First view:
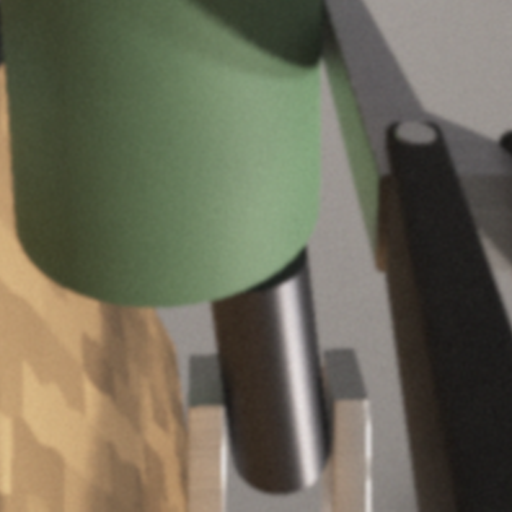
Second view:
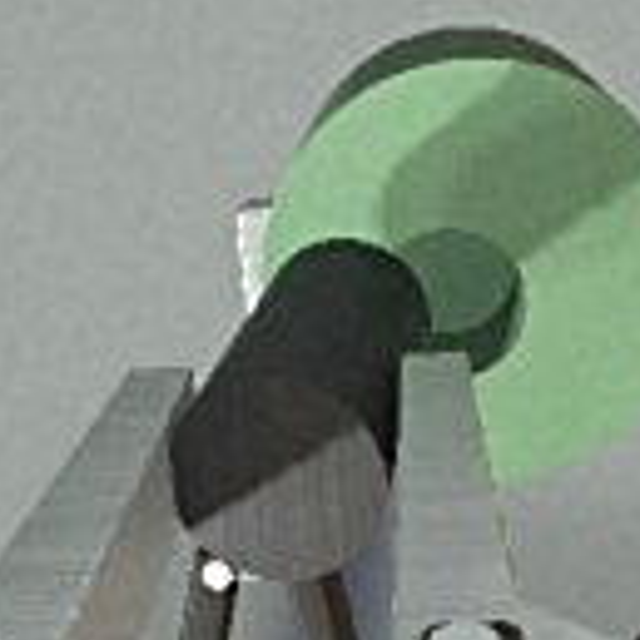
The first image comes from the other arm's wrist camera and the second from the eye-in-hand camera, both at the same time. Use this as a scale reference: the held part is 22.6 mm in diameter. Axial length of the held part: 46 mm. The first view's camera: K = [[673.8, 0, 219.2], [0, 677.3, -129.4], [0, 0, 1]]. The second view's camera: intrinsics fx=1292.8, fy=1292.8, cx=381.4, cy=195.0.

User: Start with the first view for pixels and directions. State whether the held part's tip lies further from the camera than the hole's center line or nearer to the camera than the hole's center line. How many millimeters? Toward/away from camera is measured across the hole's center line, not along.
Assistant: Further, 4.2 mm
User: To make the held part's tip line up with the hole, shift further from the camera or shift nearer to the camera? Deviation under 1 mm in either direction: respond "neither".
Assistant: Nearer
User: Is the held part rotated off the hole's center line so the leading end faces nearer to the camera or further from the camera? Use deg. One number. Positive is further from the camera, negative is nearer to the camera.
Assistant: +3
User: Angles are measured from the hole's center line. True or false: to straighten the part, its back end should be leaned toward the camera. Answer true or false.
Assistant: false
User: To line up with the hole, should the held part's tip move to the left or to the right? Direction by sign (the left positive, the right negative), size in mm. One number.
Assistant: +13.6
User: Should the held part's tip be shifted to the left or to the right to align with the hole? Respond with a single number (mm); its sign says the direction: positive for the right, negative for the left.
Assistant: -13.6
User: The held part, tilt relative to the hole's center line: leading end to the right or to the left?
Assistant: Left
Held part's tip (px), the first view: [256, 254]
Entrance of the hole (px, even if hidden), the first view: [191, 201]
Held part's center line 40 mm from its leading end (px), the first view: [277, 421]
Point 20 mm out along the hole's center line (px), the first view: [193, 287]
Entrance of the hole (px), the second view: [448, 305]
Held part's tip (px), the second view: [347, 318]
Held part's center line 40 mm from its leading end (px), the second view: [286, 455]
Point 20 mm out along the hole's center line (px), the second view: [451, 350]
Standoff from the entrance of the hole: 15.7 mm
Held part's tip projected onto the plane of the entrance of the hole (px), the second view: [352, 285]
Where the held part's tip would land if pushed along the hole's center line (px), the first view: [255, 187]
